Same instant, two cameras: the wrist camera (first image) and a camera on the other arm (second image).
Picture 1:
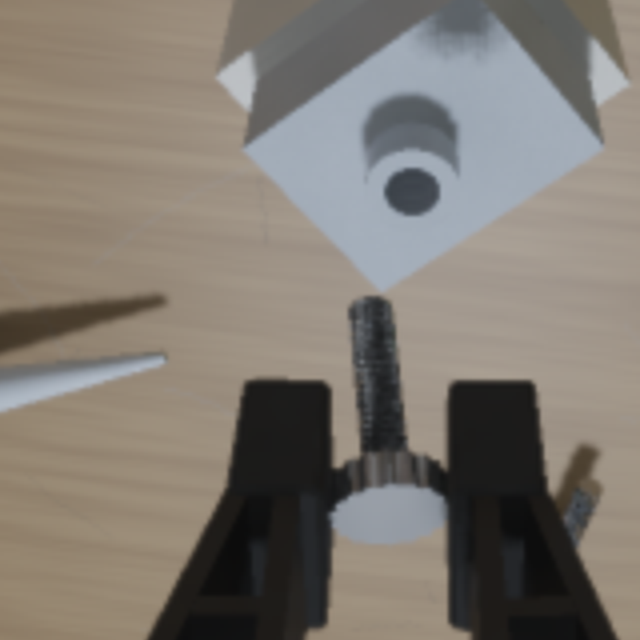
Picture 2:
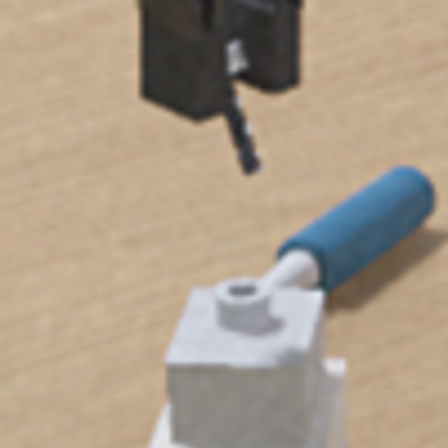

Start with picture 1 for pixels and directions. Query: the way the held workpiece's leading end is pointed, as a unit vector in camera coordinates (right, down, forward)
[-0.09, -0.76, 0.65]
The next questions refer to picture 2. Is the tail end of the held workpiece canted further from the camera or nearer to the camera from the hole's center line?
further
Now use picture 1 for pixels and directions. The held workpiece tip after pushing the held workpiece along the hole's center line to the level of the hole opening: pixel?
[375, 188]
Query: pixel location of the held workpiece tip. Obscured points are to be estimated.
[370, 308]
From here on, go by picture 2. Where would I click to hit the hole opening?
[242, 290]
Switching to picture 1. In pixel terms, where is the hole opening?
[412, 192]
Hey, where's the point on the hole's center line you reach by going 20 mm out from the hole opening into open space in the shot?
[412, 314]
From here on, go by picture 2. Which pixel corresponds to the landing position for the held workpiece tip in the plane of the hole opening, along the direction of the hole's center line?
[259, 284]
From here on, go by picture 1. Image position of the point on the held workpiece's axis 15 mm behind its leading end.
[385, 456]
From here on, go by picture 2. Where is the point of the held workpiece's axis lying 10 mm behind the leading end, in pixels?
[233, 114]
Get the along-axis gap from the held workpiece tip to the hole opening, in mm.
19.6 mm
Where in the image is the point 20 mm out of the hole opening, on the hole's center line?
[235, 176]
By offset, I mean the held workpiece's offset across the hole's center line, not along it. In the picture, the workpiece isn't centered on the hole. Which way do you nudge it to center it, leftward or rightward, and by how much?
Leftward, 2.9 mm
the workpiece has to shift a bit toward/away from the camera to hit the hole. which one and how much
toward, 2.2 mm
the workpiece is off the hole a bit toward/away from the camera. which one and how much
away, 2.2 mm
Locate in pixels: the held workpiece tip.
[253, 172]
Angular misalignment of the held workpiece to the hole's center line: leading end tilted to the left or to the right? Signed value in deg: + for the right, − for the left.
16
